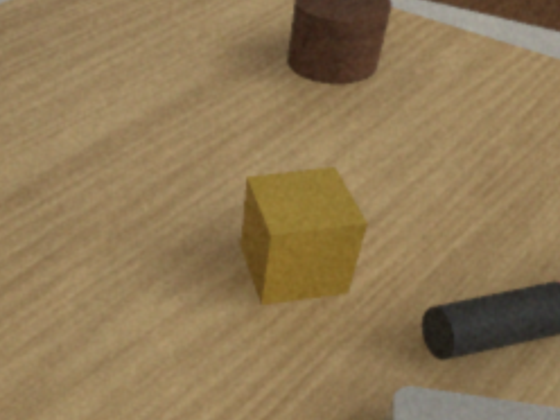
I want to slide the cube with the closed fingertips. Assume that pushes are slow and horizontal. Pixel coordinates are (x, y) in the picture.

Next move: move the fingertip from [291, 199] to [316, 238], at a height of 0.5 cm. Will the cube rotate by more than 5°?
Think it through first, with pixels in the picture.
In the picture, it goes mostly down.
The center of mass is at [298, 236]. Projected to the push's height, it's at [294, 258].
The push's line passes right of the center of mass.
Pushing down, right of the center of mass, turns it clockwise.
Answer: Yes.
